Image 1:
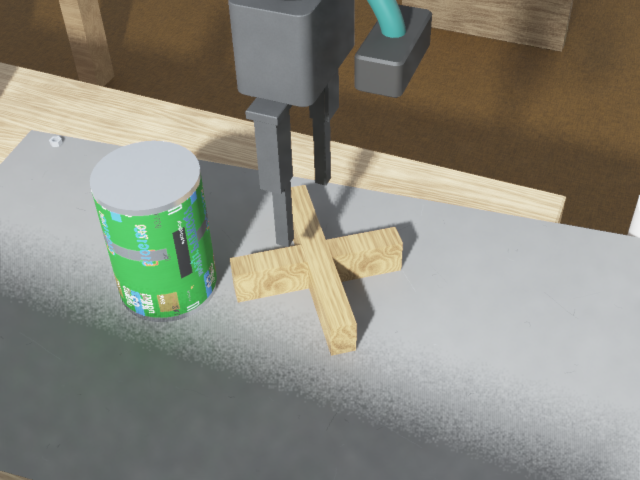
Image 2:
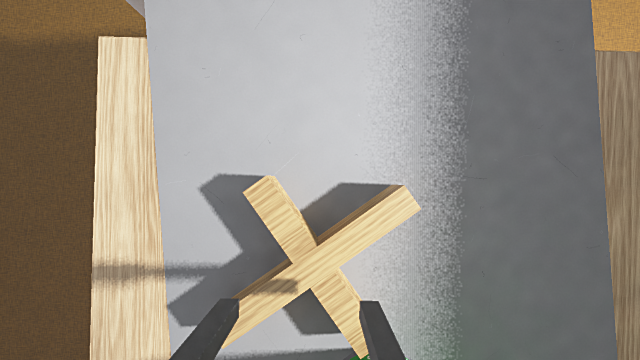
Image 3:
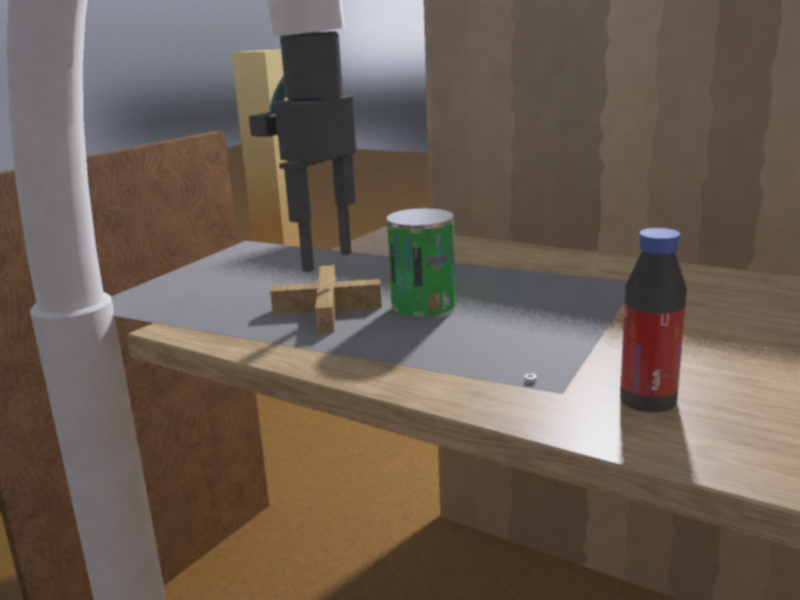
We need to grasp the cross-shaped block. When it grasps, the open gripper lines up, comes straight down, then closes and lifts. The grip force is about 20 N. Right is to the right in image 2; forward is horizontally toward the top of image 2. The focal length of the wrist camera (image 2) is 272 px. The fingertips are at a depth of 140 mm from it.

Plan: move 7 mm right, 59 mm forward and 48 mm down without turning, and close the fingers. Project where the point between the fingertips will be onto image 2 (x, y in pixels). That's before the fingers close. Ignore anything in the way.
[315, 189]

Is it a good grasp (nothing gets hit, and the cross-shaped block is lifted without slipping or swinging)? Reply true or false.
false
